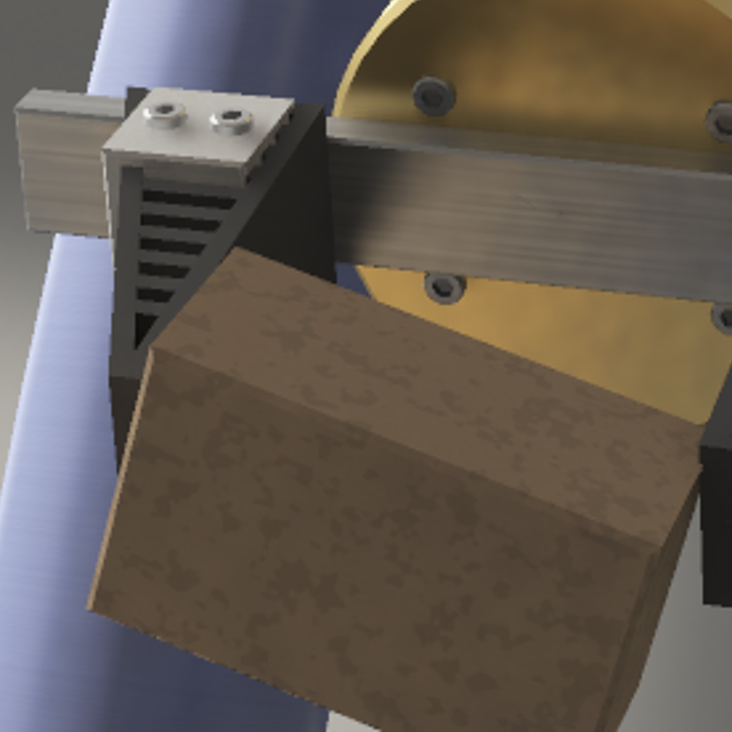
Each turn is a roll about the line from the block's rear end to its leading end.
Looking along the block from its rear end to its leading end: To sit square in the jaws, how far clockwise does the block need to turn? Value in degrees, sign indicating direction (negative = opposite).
+16

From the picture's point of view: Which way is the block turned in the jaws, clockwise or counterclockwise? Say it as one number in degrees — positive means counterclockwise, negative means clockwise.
-16

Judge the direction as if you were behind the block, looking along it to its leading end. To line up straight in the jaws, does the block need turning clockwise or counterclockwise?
clockwise
